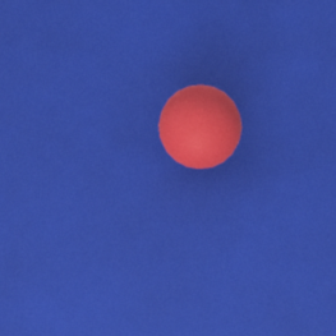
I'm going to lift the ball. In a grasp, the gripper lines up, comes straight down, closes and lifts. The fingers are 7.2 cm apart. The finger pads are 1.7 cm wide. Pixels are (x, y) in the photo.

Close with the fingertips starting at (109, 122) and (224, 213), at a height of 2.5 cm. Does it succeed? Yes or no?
No
